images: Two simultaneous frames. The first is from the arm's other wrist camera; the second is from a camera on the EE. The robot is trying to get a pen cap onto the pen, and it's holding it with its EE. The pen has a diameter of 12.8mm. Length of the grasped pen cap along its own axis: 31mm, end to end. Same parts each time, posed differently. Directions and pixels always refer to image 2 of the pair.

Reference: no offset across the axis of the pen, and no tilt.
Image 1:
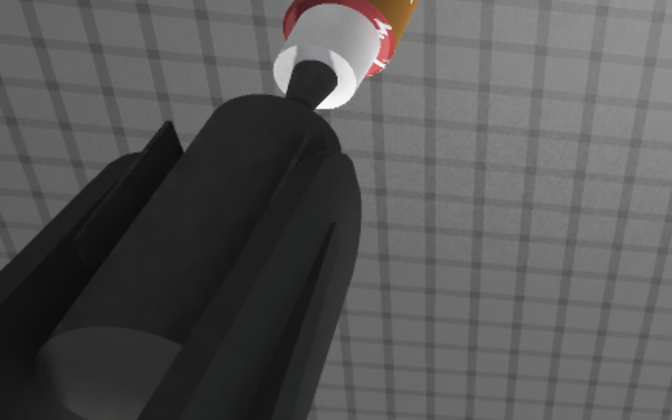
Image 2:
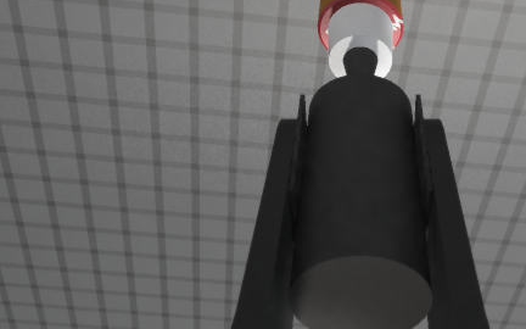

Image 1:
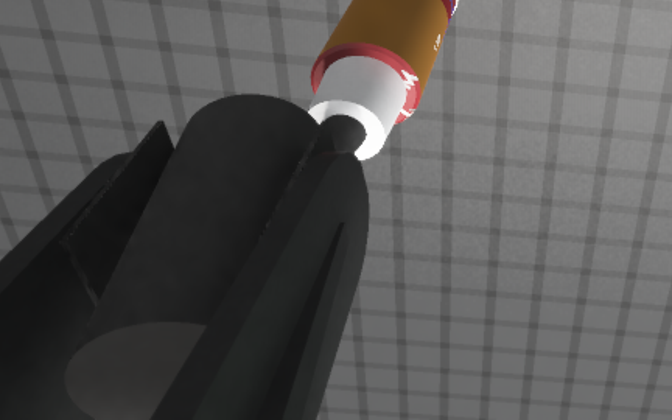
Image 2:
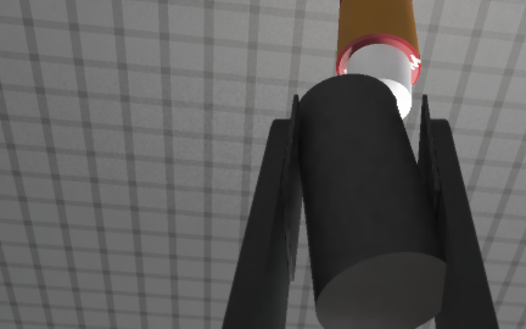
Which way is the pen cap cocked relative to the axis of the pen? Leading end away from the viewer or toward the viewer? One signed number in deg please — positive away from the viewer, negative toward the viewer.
0
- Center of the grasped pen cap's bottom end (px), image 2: (345, 112)
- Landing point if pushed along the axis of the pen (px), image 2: (346, 94)
